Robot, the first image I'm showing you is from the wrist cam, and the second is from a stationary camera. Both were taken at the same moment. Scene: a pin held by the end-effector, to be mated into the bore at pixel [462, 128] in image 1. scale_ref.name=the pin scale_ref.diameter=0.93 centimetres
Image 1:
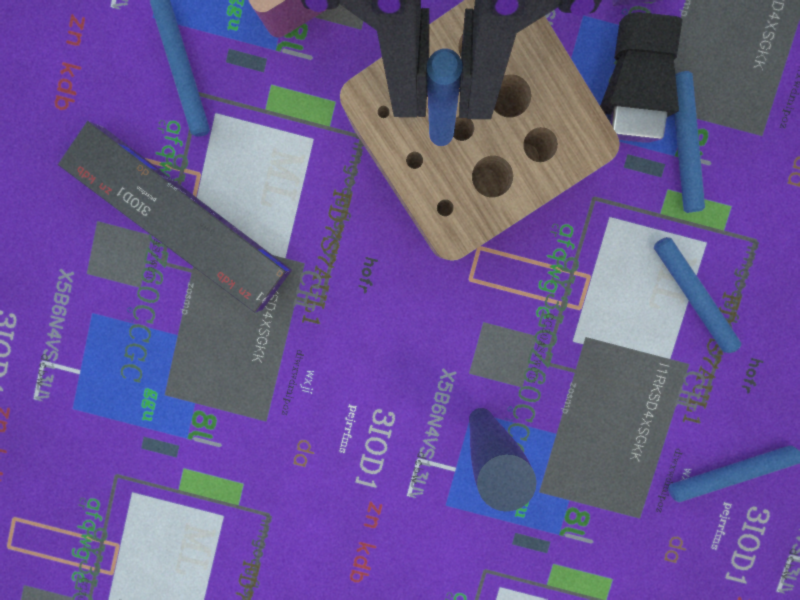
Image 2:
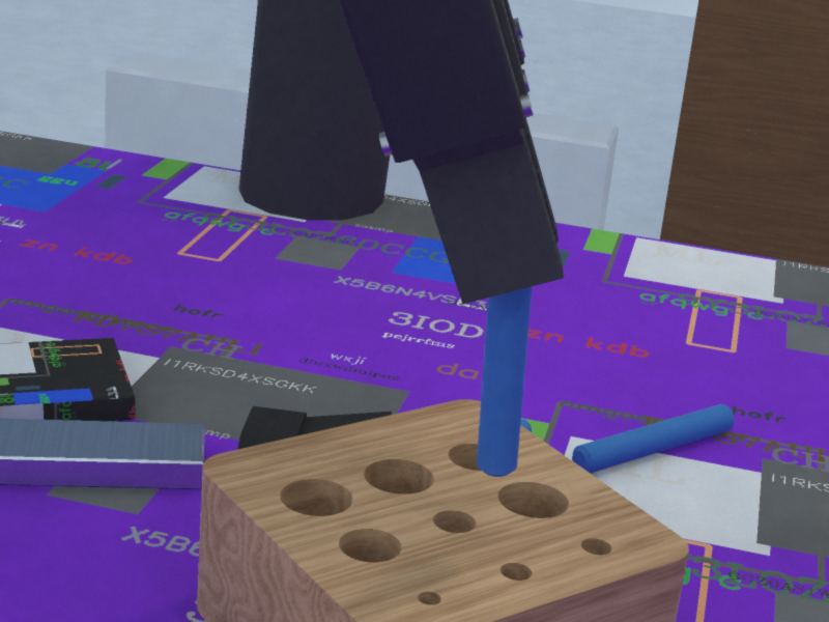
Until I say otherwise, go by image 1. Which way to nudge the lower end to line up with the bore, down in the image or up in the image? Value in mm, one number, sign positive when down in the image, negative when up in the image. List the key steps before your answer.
Lower end at (441, 134), bore at (462, 128)
Gap along the axis ≈ 20.3 mm
Pushed straight in, it lands at (438, 145)
Its miss has a component of 17.1 px down in the image
Scale that way ≈ 2.41 px/mm
Offset = 17.1 / 2.41 = 7.1 mm
Answer: -7.1
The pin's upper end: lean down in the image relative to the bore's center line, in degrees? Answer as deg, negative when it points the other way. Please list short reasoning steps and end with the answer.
Lower end at (441, 134)
50 mm back along its center line: (443, 88)
If it were straight, that would be at (450, 96)
The difference has a component of 8.5 px up in the image
At about 3.55 px/mm, that's 8.5 / 3.55 = 2.4 mm
Its upper end leans asin(2.4 / 50) = 3° that way, so its lower end points down in the image
Answer: -3
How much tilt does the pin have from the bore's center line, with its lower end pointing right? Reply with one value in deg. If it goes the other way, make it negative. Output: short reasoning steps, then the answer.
Lower end at (441, 134)
50 mm back along its center line: (443, 88)
If it were straight, that would be at (450, 96)
The difference has a component of 7.3 px left
At about 3.45 px/mm, that's 7.3 / 3.45 = 2.1 mm
Its upper end leans asin(2.1 / 50) = 2° that way, so its lower end points right
Answer: 2
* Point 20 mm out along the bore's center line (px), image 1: (467, 116)
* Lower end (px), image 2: (496, 469)
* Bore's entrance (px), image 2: (454, 521)
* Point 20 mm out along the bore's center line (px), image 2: (463, 447)
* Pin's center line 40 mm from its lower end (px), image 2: (508, 311)
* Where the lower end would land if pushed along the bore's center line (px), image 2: (486, 545)
